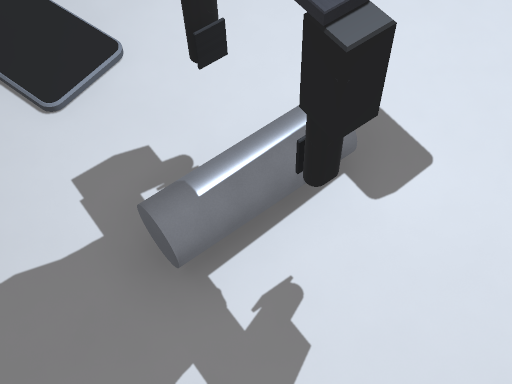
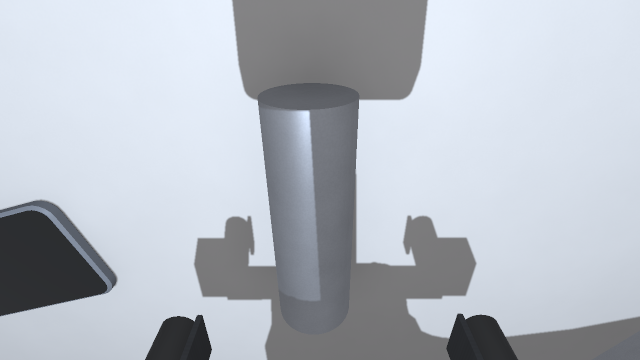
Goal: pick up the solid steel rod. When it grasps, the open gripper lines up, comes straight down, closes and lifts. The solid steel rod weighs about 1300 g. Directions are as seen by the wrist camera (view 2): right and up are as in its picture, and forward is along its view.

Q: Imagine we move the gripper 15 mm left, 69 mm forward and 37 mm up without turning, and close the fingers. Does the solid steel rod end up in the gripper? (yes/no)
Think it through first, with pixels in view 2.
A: Open fingertips: (226, 203) and (371, 202)
Their height above the table: 7 mm
Way in: clear.
The fingers overlap it by 34 mm from their tips.
Width at the pads: 40 mm
Once gripped, the pads press on it head-on.
Weight: about 1300 g
Center of mass: (312, 219), 1 mm horizontally from the middle of where it's gripped
The pads can hold that.
Answer: yes

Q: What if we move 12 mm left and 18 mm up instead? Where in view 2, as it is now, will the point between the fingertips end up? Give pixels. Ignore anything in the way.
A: (293, 276)

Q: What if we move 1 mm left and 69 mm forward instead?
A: (324, 270)

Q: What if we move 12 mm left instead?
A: (291, 331)

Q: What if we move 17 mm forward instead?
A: (327, 309)
